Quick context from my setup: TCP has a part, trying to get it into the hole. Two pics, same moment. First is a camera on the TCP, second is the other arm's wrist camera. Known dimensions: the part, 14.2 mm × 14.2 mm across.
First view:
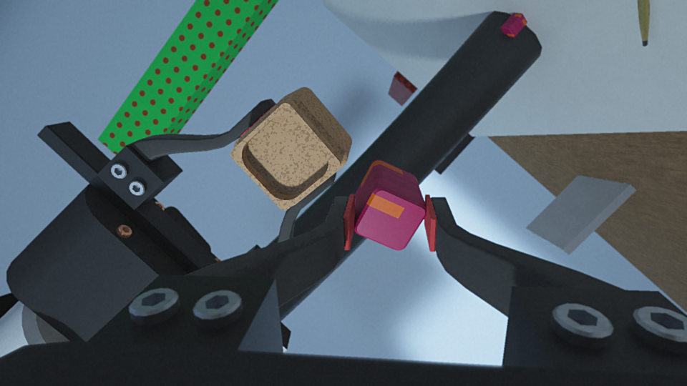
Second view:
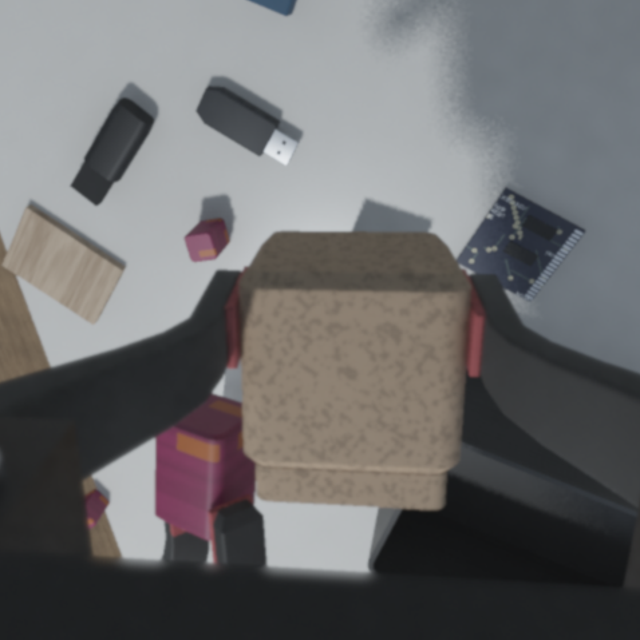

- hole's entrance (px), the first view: [284, 159]
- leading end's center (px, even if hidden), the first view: [385, 187]
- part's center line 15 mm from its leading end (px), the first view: [389, 211]
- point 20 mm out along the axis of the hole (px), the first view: [265, 182]
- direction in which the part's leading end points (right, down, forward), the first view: [0.04, -0.42, 0.91]
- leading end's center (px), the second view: [209, 411]
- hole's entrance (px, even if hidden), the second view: [350, 457]
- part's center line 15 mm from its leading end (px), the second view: [206, 487]
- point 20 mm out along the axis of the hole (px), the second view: [348, 575]
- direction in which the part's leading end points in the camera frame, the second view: [0.06, -0.96, -0.27]
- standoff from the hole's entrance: 3 mm
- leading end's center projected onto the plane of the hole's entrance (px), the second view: [208, 397]
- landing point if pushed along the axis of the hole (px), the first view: [385, 184]
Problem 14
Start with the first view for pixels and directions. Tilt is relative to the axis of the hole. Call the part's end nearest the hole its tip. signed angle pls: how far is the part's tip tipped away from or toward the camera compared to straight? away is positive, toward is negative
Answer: -2°
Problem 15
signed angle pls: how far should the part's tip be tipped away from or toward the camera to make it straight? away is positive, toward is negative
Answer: +2°
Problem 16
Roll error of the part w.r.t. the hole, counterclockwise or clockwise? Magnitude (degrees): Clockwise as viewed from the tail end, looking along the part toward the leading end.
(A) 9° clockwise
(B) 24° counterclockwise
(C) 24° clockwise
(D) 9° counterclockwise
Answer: B
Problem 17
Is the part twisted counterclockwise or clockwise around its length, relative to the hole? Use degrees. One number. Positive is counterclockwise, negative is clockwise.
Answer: 24
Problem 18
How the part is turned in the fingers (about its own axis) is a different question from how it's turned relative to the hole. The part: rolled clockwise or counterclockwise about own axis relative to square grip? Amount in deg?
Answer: clockwise, 28°
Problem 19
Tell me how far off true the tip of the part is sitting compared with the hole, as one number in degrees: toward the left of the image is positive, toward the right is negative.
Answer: 4°
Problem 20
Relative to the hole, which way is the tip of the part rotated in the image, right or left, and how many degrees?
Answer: Left, 4 degrees
